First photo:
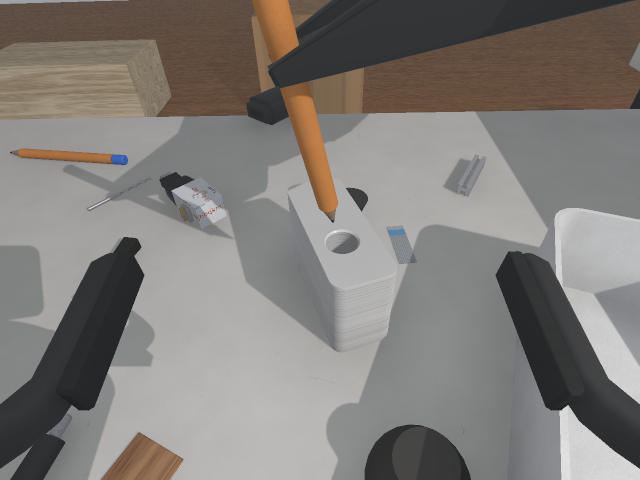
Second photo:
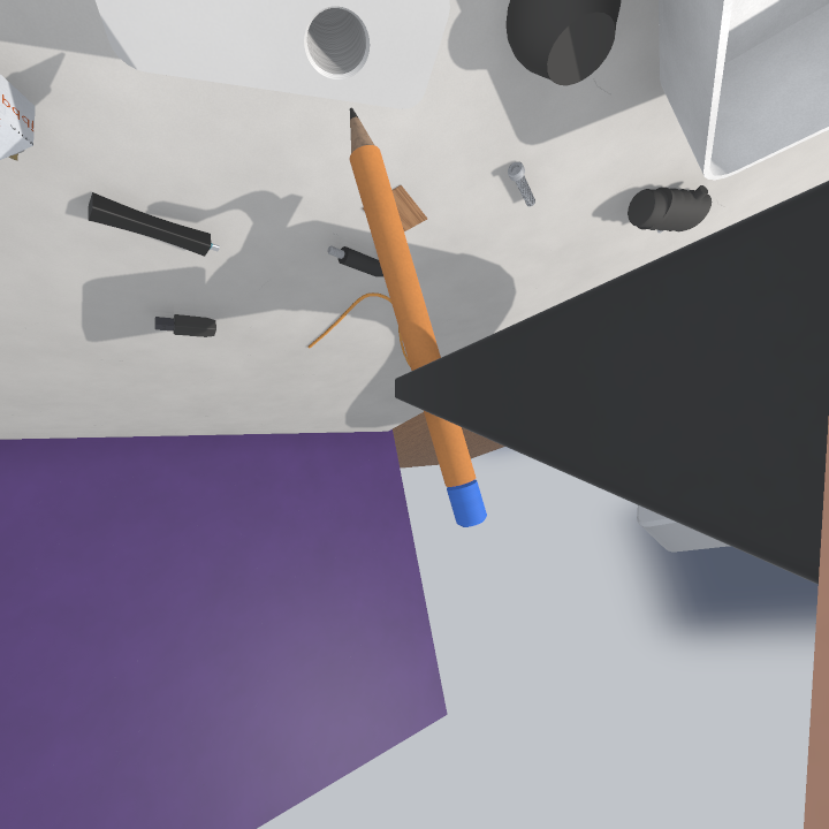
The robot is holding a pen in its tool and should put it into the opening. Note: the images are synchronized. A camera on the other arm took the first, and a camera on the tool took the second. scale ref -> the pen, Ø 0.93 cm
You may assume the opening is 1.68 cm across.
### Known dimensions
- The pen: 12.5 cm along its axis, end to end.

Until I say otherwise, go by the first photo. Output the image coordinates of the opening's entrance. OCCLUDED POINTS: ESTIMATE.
(342, 241)
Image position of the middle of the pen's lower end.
(333, 222)
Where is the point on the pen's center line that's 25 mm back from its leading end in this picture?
(323, 188)
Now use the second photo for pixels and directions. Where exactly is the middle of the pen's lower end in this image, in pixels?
(351, 108)
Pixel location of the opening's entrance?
(337, 45)
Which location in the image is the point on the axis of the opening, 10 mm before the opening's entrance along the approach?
(342, 71)
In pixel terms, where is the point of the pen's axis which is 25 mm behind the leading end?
(375, 192)
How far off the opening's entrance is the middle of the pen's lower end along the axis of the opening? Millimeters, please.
16.3 mm
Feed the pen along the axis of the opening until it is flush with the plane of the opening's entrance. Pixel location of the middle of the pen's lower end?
(342, 67)
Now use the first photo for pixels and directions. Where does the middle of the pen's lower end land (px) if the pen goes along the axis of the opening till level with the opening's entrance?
(333, 246)
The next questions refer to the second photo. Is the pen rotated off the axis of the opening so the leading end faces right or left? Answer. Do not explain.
Left
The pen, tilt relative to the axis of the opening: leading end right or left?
Left
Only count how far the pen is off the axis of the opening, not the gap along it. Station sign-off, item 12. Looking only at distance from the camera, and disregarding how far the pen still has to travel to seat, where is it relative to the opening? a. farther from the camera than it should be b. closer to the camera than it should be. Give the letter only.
a
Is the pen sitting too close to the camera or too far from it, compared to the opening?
Too far
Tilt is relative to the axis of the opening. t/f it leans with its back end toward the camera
false
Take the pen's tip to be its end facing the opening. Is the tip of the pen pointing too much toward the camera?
Yes
